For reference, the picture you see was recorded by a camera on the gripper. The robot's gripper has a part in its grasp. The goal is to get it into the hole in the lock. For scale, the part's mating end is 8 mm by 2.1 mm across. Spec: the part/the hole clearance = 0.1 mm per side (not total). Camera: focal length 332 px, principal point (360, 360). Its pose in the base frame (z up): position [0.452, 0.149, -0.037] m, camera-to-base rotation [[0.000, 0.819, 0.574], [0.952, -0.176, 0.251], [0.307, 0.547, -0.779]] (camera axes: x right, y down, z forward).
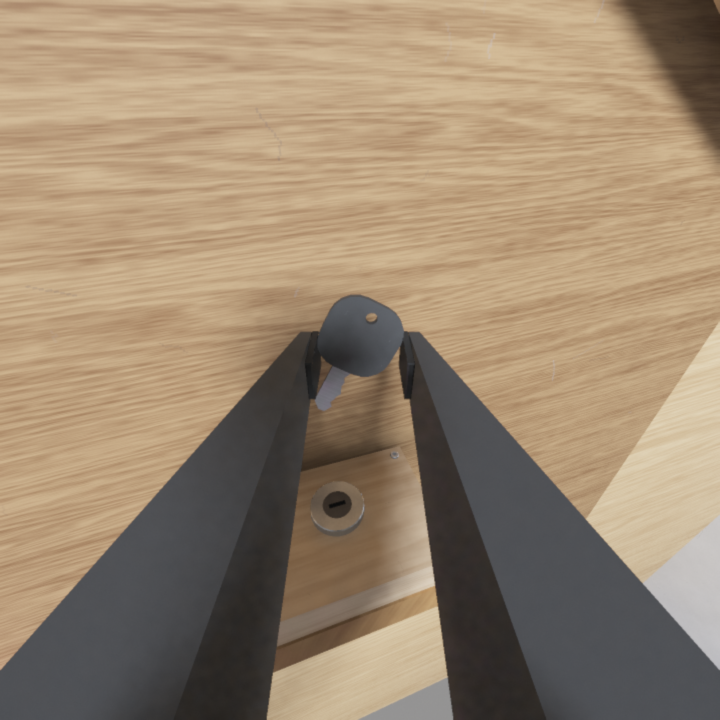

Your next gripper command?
Tilt the part's tail end 28° to the left and 6° toward the viewer, pivoting on its tip. Twist it 18° anticlockwise, as seen from its tail end. Move the part 3.5 mm to the right and 3.7 mm toward the viewer. Then guide it straight in.
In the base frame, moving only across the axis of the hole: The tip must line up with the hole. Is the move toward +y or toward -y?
+y
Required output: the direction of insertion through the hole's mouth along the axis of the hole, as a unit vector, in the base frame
[1.00, 0.00, 0.00]
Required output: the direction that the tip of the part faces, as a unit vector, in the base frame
[0.88, -0.48, 0.00]
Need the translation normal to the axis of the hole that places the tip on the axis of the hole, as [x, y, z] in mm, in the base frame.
[0.0, 2.8, 4.3]
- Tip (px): (321, 408)
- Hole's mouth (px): (337, 504)
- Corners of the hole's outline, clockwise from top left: (328, 504), (344, 499), (346, 503), (329, 508)
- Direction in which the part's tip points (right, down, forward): [-0.46, 0.81, 0.38]
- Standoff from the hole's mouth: 59.5 mm
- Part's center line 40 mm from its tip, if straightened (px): (312, 314)
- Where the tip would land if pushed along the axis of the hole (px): (329, 498)
